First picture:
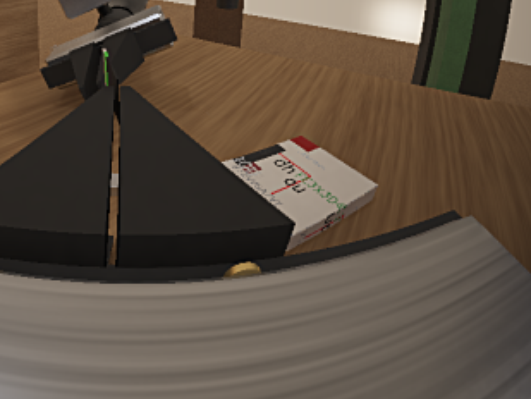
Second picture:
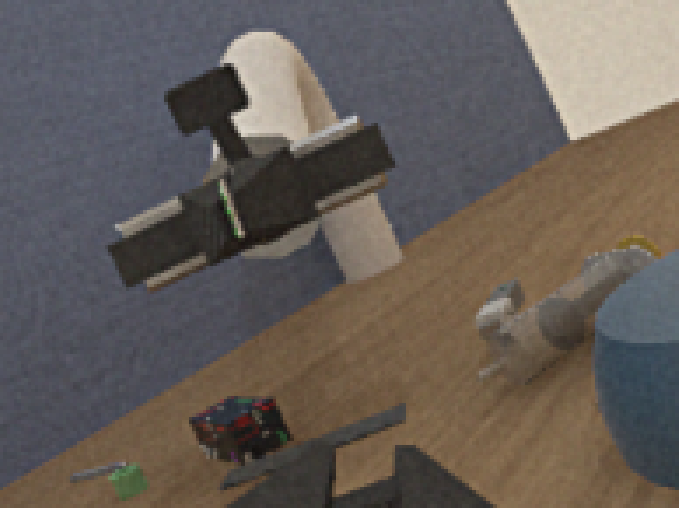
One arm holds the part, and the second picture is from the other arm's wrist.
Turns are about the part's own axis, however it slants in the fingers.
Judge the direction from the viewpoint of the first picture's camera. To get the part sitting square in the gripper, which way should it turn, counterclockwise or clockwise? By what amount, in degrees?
clockwise, 4°
